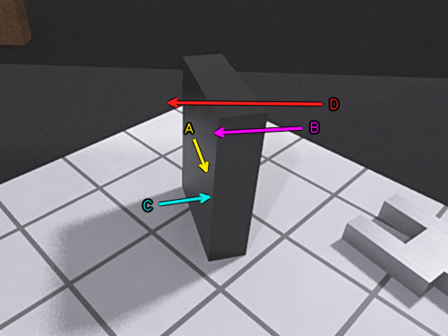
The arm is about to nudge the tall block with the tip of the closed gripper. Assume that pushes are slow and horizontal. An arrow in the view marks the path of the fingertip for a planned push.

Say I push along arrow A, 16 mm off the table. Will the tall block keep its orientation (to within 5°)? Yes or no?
Yes
